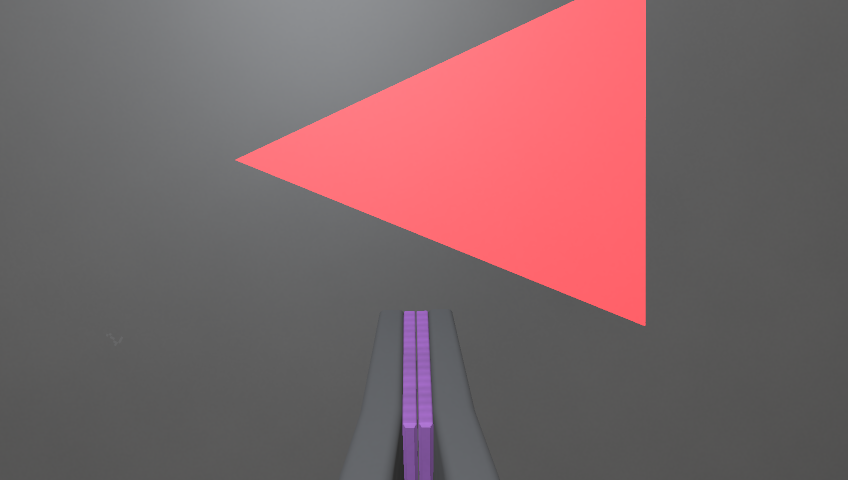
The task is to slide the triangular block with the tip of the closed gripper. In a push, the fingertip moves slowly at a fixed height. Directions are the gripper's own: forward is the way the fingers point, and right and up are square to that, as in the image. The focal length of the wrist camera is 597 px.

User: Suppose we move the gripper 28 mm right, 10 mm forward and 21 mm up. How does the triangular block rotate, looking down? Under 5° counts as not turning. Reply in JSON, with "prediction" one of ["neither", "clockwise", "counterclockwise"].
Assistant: {"prediction": "counterclockwise"}
